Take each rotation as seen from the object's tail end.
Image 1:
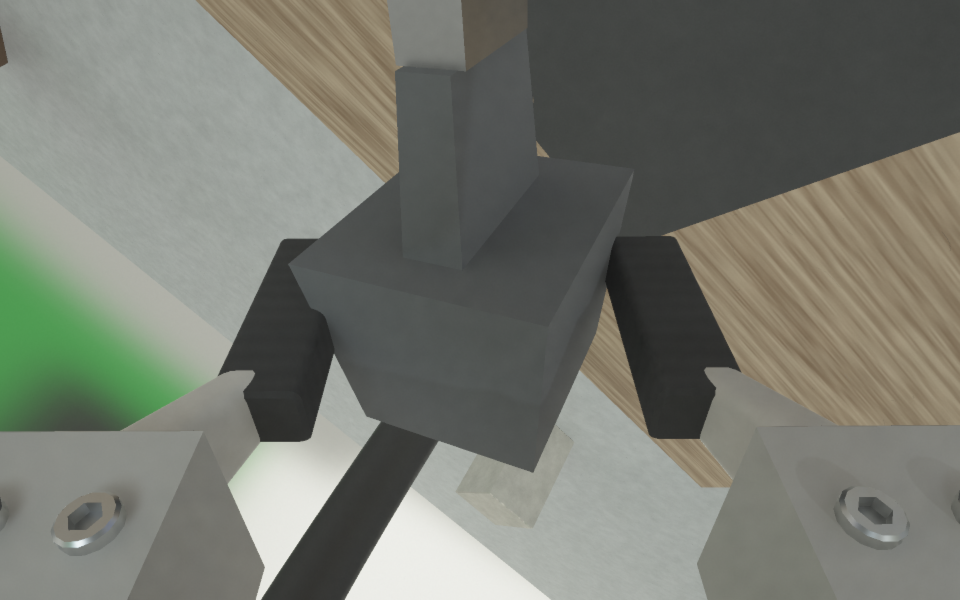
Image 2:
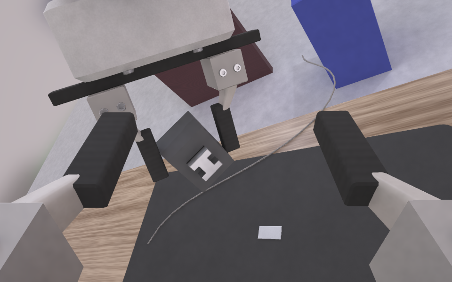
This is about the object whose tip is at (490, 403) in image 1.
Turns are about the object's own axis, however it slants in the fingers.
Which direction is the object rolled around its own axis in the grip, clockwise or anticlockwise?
clockwise

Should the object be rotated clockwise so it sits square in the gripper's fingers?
no
